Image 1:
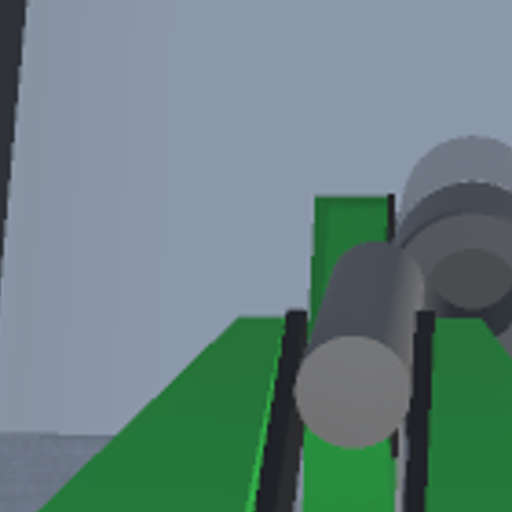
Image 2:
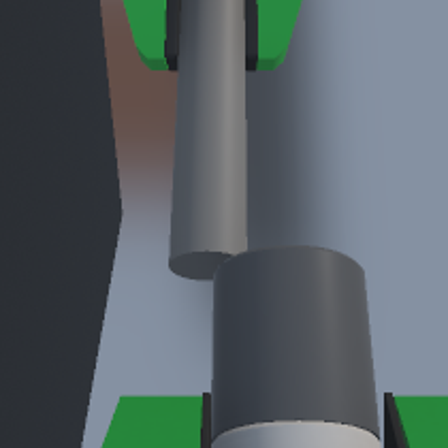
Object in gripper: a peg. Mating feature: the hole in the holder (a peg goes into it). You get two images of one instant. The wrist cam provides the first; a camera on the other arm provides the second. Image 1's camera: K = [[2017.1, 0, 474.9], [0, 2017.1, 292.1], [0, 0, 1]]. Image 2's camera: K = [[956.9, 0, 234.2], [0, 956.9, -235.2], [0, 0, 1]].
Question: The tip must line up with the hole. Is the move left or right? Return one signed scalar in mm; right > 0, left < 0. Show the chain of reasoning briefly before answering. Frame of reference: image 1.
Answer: Tip at (376, 287), hole at (472, 296)
Gap along the axis ≈ 0.9 mm
Pushed straight in, it lands at (377, 284)
Its miss has a component of 95.4 px left
Scale that way ≈ 12.33 px/mm
Offset = 95.4 / 12.33 = 7.7 mm
Final answer: +7.7
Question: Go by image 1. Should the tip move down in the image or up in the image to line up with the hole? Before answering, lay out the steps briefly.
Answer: Tip at (376, 287), hole at (472, 296)
Gap along the axis ≈ 0.9 mm
Pushed straight in, it lands at (377, 284)
Its miss has a component of 11.7 px up in the image
Scale that way ≈ 12.03 px/mm
Offset = 11.7 / 12.03 = 1.0 mm
Final answer: Down
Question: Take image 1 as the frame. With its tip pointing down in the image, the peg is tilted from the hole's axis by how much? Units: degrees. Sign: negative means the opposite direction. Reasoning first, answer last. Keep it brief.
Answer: Tip at (376, 287)
30 mm back along its center line: (354, 384)
If it were straight, that would be at (354, 384)
The difference has a component of 0.0 px down in the image
At about 14.61 px/mm, that's 0.0 / 14.61 = 0.0 mm
Its tail end leans asin(0.0 / 30) = 0° that way
Final answer: 0
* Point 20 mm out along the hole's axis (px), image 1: (472, 357)
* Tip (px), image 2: (207, 266)
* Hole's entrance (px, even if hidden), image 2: (288, 273)
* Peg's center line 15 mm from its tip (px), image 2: (210, 118)
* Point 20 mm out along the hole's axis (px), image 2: (281, 79)
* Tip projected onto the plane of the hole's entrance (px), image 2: (207, 276)
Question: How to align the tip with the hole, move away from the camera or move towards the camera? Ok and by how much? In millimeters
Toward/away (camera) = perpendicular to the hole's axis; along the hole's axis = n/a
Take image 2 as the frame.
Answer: 0.8 mm towards
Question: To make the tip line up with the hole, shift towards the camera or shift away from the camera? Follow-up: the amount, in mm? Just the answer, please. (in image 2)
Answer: 0.8 mm towards
